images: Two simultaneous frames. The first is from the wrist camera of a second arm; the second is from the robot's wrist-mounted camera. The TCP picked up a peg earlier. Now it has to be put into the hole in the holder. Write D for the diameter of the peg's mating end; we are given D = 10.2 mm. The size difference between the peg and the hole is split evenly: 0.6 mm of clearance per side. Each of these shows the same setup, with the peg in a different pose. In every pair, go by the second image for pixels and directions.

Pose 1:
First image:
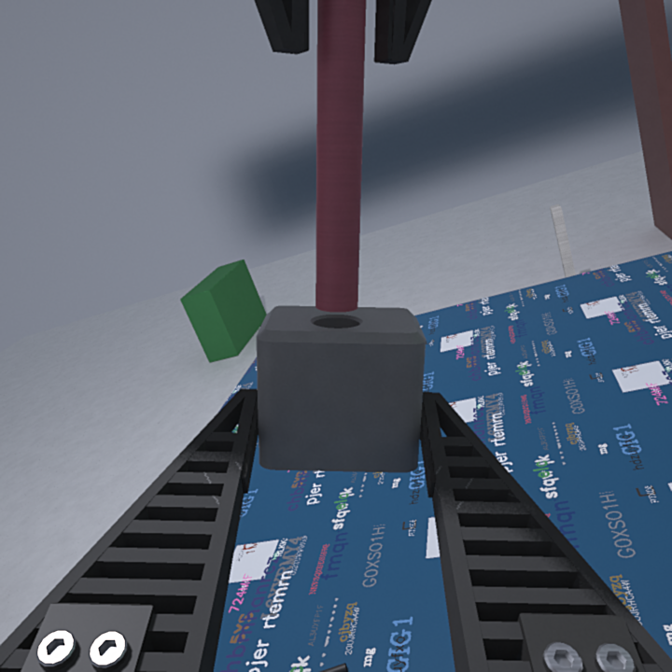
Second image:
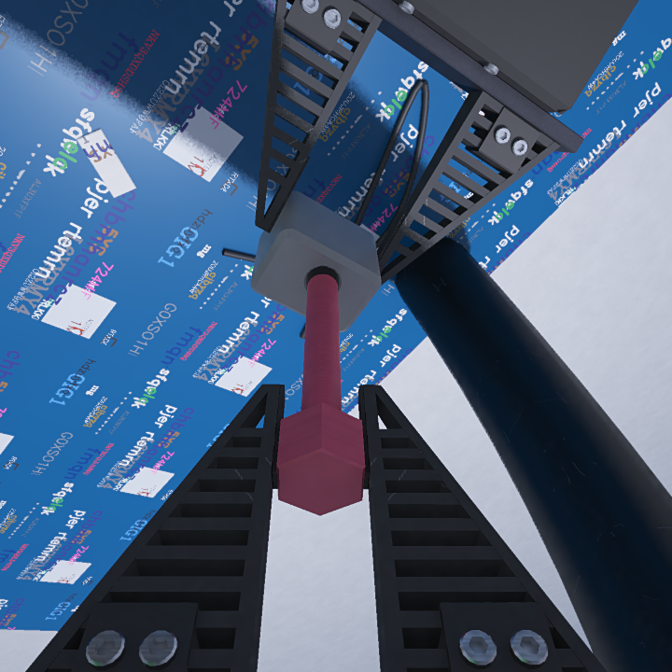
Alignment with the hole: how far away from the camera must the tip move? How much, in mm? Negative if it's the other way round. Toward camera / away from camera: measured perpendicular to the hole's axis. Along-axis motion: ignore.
0.0
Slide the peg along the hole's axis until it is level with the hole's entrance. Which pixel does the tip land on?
[322, 282]

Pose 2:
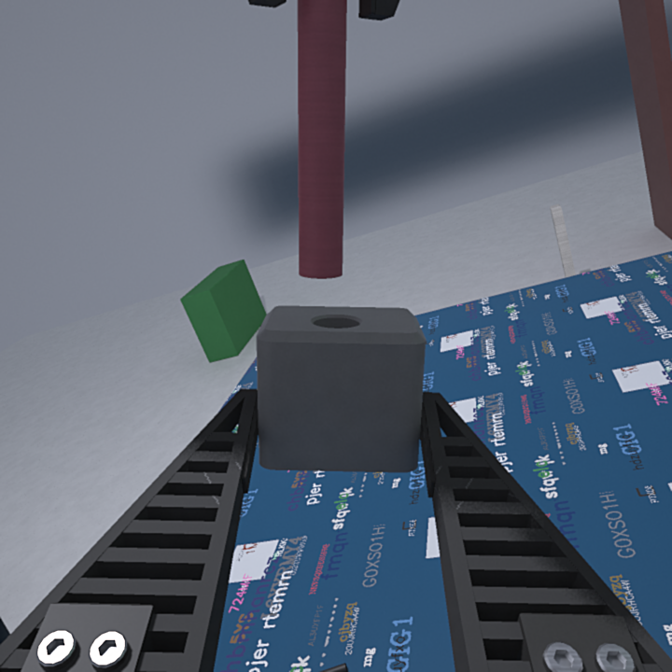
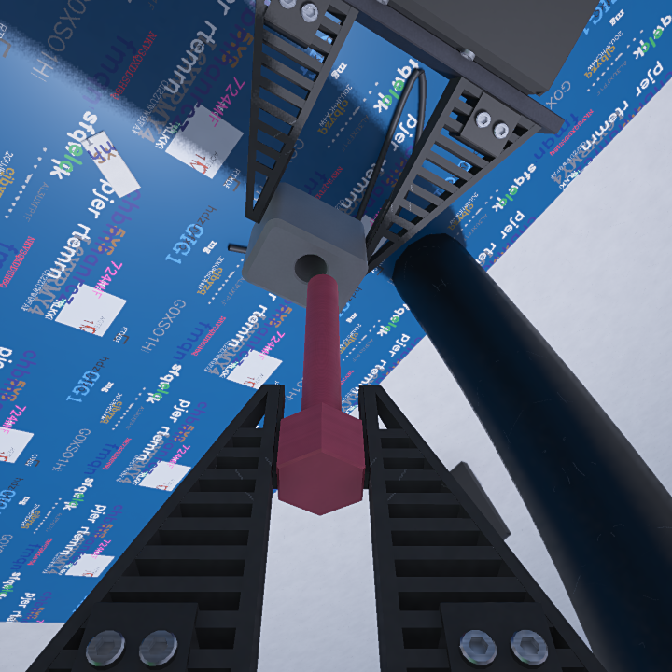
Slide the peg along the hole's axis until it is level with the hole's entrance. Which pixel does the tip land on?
[323, 270]
